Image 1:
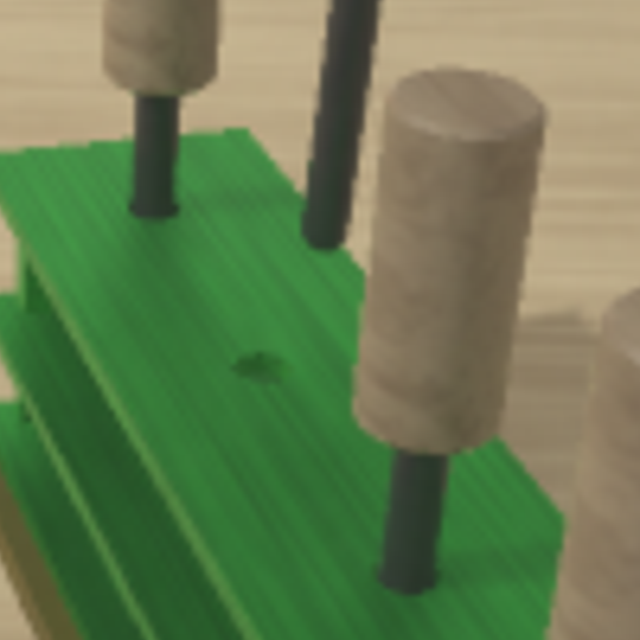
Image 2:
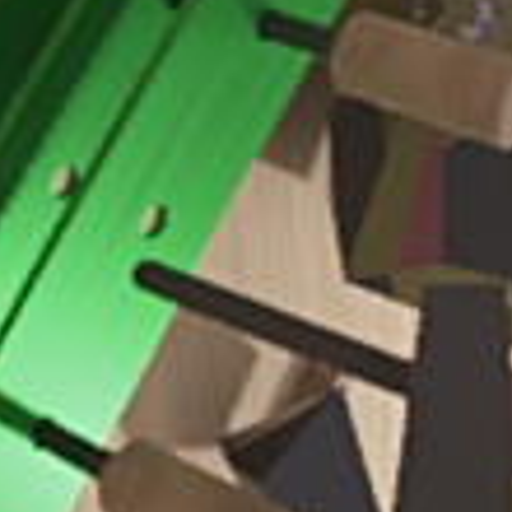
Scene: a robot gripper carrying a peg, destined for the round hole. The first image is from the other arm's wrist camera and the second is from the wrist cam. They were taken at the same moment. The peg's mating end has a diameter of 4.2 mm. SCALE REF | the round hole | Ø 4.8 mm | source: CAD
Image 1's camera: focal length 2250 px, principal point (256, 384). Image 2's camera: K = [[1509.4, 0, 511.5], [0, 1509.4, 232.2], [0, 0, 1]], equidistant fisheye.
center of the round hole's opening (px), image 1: (263, 368)
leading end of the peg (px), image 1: (322, 249)
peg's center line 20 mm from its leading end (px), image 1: (351, 31)
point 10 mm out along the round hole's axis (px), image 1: (272, 261)
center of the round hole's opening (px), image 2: (155, 222)
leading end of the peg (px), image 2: (135, 270)
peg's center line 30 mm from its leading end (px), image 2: (345, 354)
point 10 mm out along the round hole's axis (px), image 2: (217, 248)
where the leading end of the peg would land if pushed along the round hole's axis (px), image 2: (96, 252)
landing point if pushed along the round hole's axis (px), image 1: (316, 313)

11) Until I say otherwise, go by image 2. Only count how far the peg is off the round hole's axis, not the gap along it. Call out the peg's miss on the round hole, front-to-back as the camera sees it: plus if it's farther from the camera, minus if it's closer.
-9 mm

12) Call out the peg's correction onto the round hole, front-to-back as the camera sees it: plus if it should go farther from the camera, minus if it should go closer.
+9 mm

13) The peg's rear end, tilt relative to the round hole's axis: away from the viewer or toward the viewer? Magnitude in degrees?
toward, 1.3°

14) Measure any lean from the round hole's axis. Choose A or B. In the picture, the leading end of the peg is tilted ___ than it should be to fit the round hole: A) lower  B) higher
A

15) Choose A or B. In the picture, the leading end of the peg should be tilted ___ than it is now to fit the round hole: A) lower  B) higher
B

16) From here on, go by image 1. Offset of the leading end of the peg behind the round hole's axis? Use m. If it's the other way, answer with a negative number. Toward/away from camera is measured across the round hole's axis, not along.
+0.010
